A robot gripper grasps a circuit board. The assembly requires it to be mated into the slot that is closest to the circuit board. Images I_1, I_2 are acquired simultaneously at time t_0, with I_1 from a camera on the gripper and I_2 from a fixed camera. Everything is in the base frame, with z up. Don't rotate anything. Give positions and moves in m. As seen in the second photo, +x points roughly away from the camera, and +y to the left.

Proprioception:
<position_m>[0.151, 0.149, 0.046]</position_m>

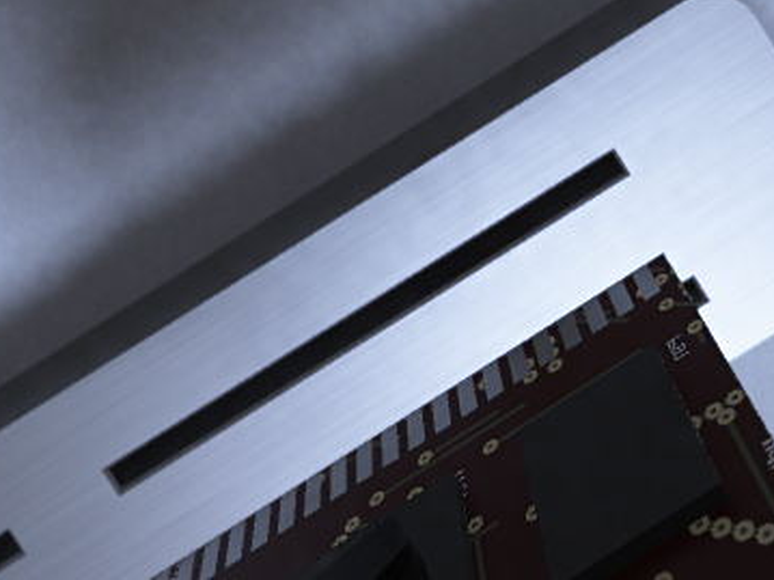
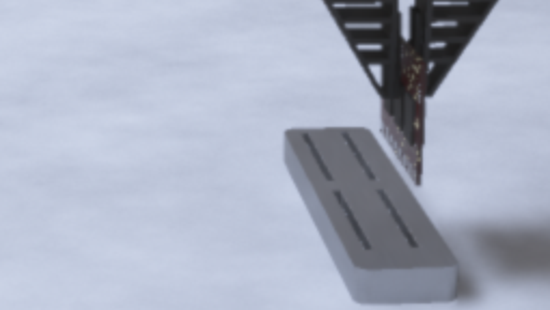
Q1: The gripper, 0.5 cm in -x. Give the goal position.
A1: [0.146, 0.149, 0.046]
